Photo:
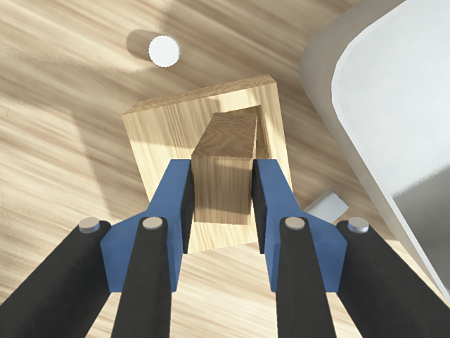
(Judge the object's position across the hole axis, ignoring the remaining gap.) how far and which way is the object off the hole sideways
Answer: 4 mm left
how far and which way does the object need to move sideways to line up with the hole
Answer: 4 mm right
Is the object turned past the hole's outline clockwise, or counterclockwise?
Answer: clockwise
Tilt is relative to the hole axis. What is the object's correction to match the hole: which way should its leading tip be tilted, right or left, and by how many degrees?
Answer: Left, 6.0 degrees
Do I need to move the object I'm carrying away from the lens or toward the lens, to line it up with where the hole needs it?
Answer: I need to move it away from the lens.
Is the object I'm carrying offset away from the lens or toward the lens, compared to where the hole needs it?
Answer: It's offset toward the lens.
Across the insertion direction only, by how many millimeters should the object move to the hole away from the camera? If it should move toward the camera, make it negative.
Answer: +4 mm
